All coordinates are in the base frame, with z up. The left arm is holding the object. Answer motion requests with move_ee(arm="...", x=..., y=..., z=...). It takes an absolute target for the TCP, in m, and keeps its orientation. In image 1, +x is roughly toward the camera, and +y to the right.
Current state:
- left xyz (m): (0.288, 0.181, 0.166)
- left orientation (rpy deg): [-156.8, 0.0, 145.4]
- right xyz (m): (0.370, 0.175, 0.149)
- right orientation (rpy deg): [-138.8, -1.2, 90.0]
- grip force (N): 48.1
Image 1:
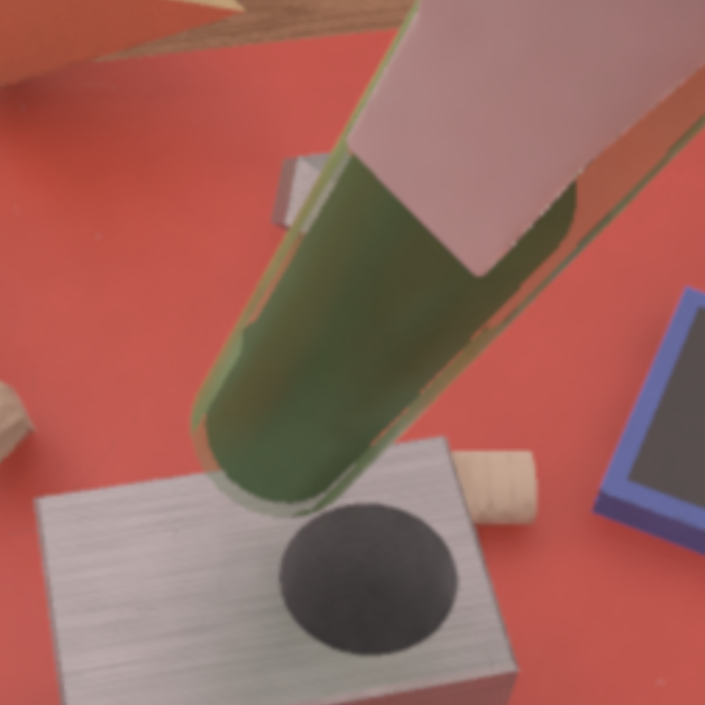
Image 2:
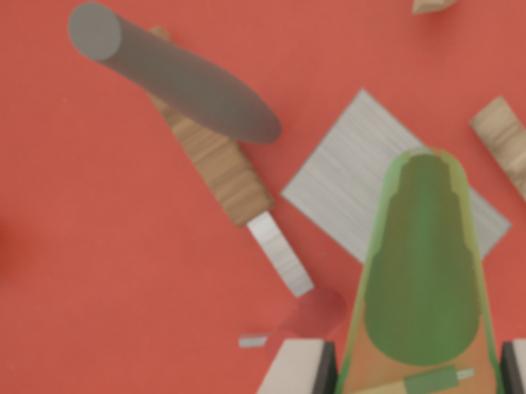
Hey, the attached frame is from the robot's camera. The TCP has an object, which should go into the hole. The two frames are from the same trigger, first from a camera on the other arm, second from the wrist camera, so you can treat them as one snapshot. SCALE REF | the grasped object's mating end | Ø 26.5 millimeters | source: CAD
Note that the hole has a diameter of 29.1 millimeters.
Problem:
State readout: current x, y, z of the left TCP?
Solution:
(0.288, 0.181, 0.166)
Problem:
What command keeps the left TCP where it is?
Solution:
move_ee(arm="left", x=0.288, y=0.181, z=0.166)
